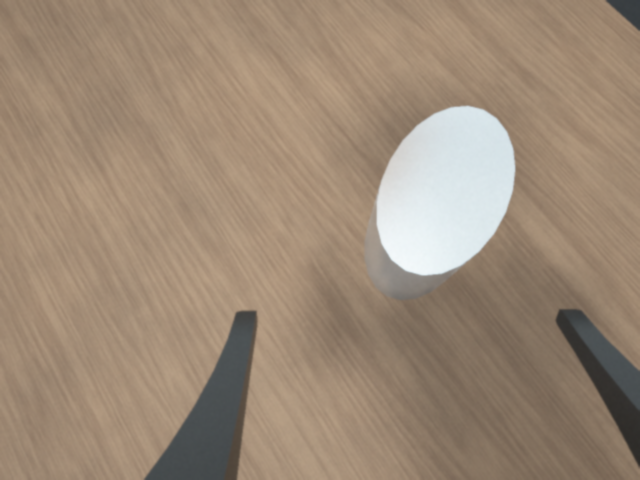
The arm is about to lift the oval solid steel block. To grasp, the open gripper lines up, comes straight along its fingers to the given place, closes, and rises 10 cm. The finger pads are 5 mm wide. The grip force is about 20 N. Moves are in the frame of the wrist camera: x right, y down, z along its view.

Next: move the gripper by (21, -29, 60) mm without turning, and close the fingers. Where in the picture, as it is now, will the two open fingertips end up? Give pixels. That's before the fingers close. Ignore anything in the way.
(335, 213) and (533, 212)

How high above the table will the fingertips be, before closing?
24 mm

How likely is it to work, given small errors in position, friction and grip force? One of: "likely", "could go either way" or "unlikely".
likely
